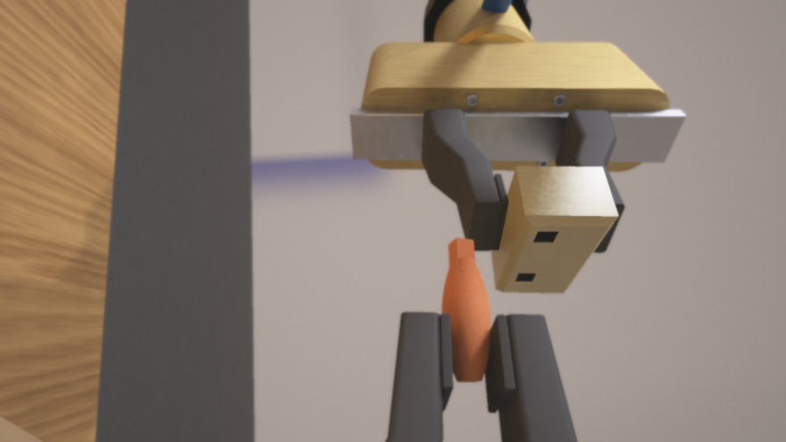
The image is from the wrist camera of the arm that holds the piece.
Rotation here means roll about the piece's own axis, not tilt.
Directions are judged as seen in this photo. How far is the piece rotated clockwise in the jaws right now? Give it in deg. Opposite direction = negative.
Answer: 20
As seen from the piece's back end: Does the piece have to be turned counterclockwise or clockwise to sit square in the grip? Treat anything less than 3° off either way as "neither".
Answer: counterclockwise
